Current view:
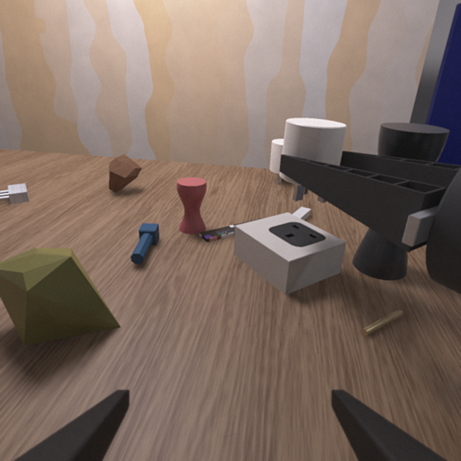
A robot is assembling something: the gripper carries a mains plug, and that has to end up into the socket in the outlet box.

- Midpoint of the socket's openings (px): (296, 233)
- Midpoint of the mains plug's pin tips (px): (304, 199)
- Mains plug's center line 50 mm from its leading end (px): (313, 138)
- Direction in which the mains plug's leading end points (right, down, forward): [-0.06, 0.90, 0.43]

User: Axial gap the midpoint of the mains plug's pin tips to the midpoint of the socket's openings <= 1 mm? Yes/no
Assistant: No
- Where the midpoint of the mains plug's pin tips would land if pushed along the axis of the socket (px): (299, 235)
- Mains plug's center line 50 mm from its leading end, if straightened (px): (311, 138)

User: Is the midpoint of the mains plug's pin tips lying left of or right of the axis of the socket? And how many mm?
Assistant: Right, 2.4 mm

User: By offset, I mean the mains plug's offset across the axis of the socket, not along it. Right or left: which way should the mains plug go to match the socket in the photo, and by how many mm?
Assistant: Left, 2.4 mm

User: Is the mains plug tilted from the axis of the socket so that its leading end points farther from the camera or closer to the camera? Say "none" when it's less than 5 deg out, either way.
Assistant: none

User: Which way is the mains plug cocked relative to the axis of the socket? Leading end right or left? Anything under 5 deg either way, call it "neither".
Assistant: neither
